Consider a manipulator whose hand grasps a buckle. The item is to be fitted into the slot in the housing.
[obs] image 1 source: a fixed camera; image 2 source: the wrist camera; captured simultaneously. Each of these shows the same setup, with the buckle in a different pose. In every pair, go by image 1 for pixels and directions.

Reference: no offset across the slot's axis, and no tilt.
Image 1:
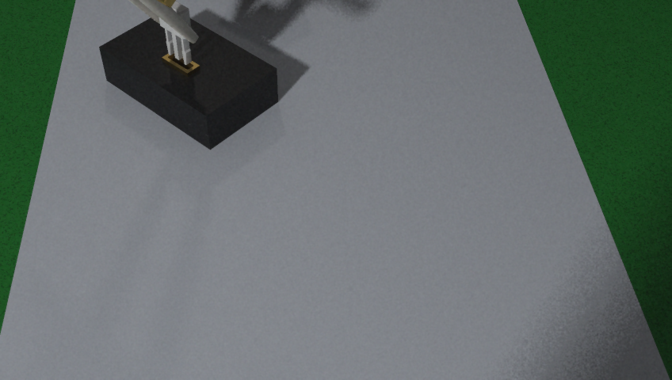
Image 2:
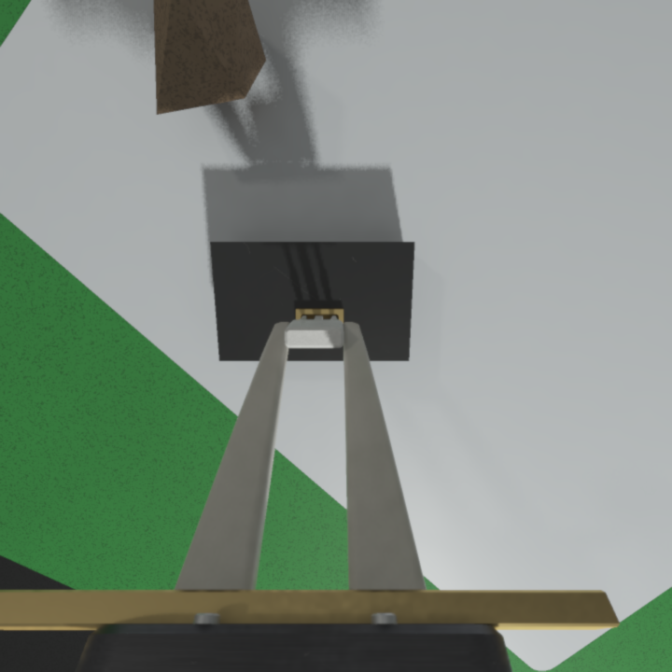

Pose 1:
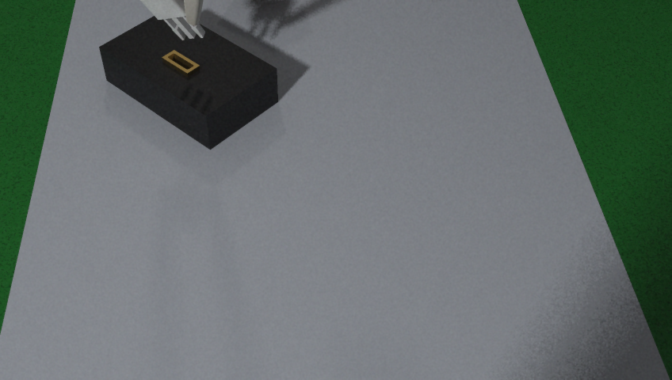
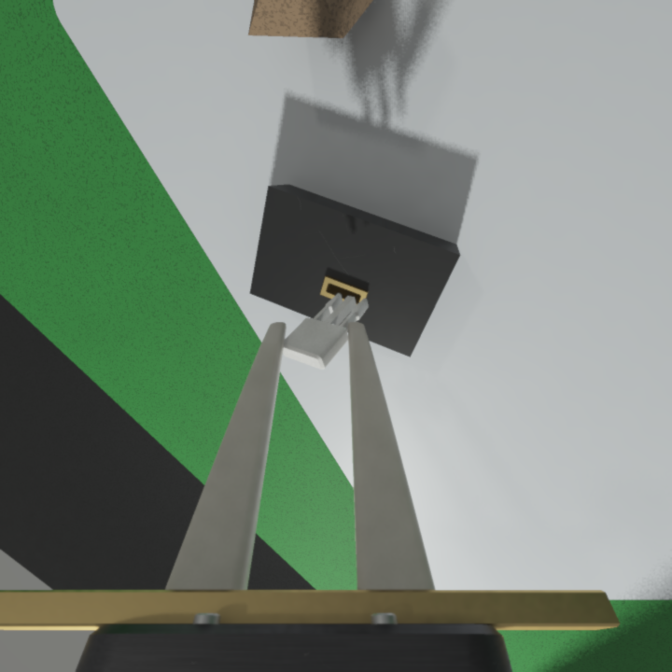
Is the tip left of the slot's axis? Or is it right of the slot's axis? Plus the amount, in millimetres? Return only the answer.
9.5 mm right

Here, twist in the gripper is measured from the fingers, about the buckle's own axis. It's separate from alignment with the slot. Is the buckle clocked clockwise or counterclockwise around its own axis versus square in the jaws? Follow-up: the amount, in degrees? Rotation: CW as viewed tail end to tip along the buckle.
16° counterclockwise

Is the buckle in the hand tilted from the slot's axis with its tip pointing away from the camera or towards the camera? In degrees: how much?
5° away

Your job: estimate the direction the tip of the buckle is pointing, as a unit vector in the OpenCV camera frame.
[0.43, 0.49, 0.75]

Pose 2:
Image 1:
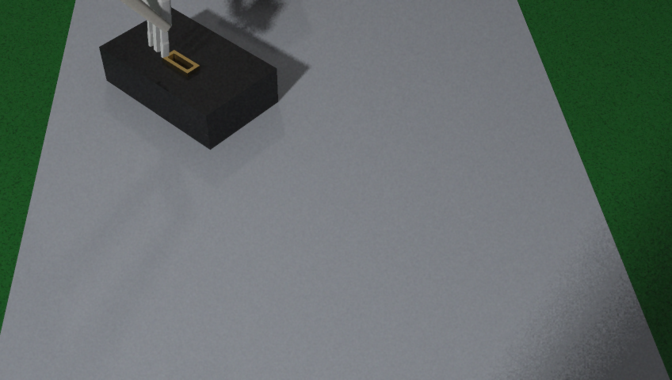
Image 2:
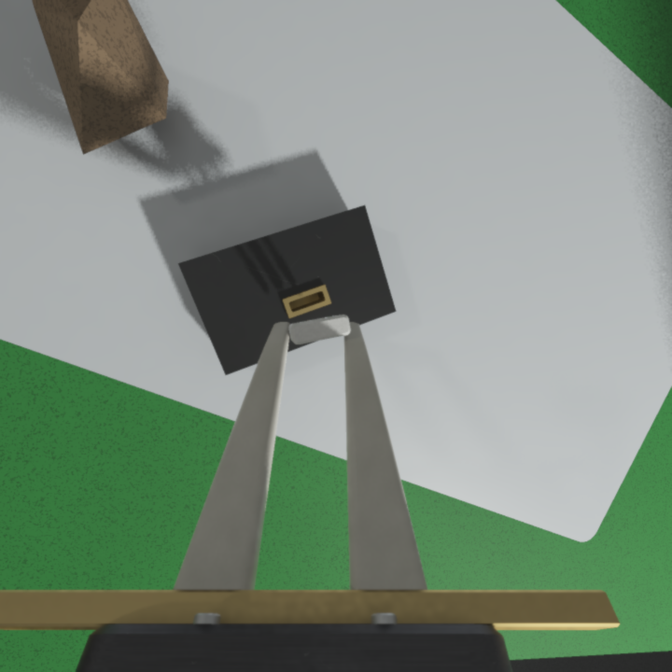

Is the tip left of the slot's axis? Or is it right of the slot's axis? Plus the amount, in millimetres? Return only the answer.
11.5 mm left

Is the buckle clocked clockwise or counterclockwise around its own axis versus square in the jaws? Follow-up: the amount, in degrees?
11° counterclockwise

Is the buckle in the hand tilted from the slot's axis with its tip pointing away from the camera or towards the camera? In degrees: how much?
4° towards

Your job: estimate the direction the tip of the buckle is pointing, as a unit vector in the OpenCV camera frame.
[-0.09, 0.75, 0.66]
